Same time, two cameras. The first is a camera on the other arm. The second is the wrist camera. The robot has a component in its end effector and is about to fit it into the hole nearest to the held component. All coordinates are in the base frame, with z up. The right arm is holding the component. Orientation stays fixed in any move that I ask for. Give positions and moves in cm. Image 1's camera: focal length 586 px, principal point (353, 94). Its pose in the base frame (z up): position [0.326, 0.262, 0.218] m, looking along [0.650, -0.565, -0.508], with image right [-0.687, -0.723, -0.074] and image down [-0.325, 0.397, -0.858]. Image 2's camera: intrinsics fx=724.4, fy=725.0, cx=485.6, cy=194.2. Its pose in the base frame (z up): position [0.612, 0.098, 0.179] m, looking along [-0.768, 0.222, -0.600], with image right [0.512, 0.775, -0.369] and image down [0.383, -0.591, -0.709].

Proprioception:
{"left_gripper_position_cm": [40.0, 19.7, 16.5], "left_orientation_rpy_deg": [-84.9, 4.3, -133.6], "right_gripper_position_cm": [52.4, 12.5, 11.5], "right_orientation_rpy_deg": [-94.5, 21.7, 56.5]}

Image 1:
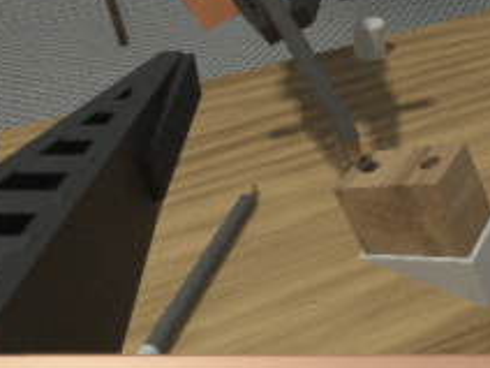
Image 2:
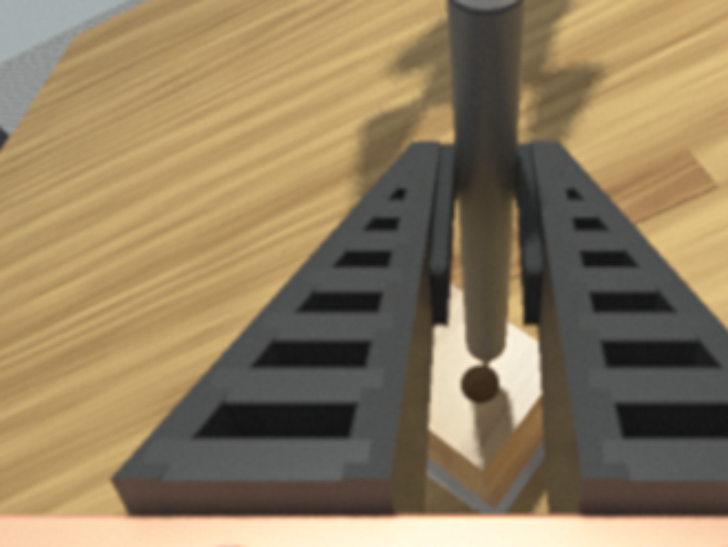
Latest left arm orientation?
[-84.9, 4.3, -133.6]
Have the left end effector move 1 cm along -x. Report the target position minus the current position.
[-1.0, 0.0, 0.0]
